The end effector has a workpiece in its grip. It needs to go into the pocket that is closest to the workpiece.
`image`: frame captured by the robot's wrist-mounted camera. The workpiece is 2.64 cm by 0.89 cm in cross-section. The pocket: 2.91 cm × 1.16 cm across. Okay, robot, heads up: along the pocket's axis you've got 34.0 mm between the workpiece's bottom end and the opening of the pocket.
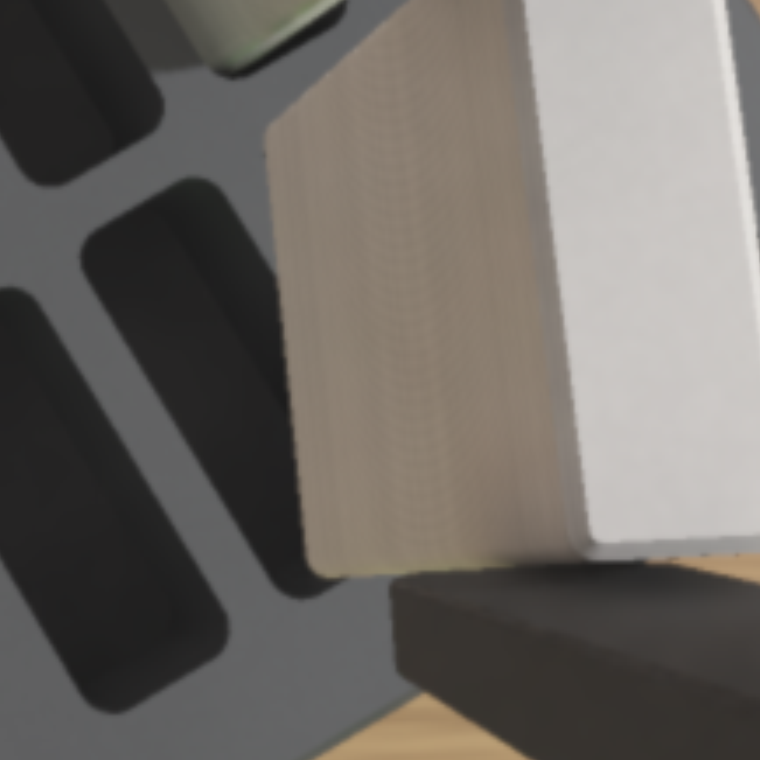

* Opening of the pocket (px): (247, 385)
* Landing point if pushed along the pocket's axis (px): (244, 366)
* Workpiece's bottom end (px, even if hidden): (360, 342)
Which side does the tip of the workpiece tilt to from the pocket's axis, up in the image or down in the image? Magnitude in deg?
Down, 2°
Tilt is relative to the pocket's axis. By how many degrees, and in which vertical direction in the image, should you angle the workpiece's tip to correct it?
2° up
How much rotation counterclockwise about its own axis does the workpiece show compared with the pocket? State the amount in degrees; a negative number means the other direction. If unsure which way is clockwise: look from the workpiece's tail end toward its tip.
-27
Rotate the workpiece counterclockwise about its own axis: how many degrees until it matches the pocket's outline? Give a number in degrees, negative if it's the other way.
27
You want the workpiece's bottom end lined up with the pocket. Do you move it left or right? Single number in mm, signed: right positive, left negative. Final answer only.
0.1
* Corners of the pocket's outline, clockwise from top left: (66, 246), (206, 163), (432, 527), (289, 613)
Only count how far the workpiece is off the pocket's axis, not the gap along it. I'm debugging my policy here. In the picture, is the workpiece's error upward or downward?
Upward
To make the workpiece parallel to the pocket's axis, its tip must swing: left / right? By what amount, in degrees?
Left, 1°
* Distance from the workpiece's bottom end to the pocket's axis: 1.3 mm
